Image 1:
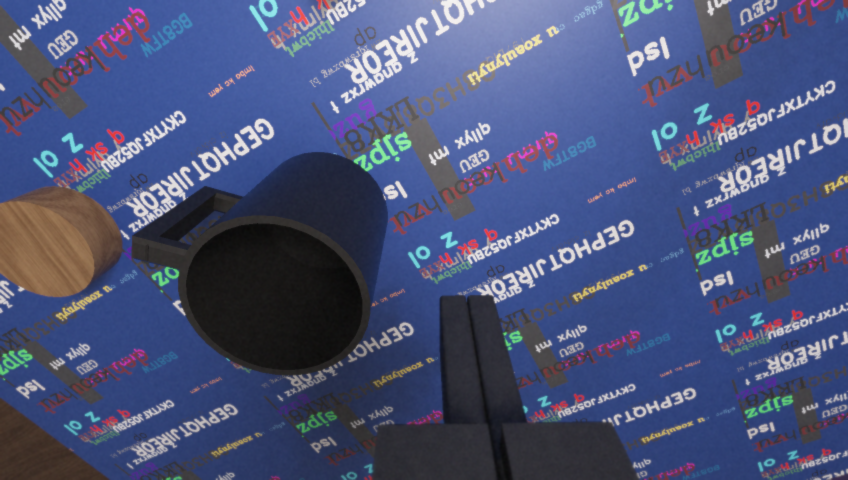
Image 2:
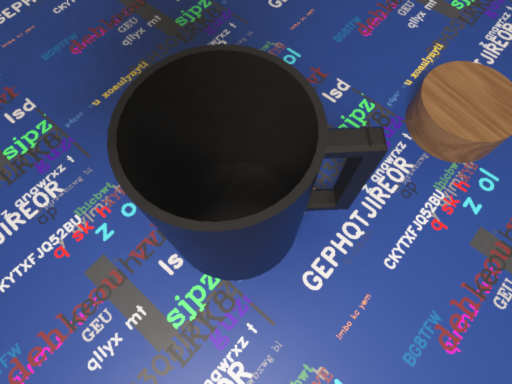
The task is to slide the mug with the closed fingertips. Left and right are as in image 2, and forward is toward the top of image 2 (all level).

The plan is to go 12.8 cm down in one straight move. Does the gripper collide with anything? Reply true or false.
false
